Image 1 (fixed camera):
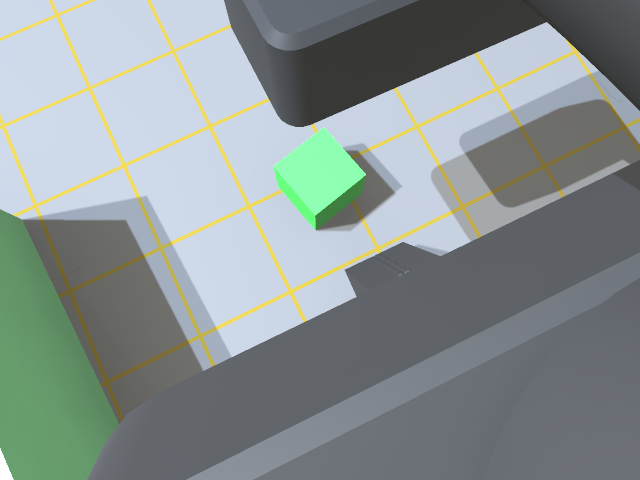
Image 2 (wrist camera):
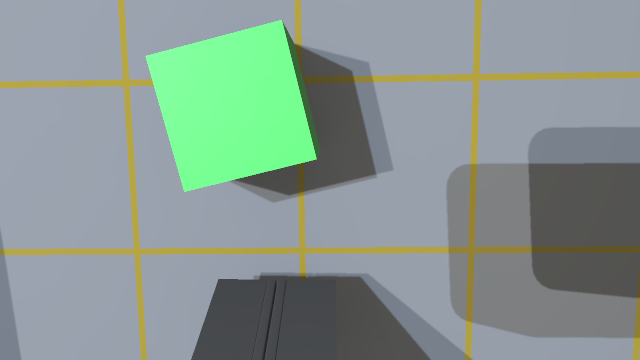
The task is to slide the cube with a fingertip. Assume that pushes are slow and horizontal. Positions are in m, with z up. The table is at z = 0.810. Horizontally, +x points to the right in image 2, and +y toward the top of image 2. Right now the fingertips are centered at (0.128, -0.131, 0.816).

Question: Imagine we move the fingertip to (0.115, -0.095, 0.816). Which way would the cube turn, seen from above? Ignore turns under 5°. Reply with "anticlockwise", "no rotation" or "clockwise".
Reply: clockwise

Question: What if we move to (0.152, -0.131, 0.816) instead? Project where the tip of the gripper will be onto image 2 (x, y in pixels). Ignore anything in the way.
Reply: (408, 316)

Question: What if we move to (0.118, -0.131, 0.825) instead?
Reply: (216, 335)
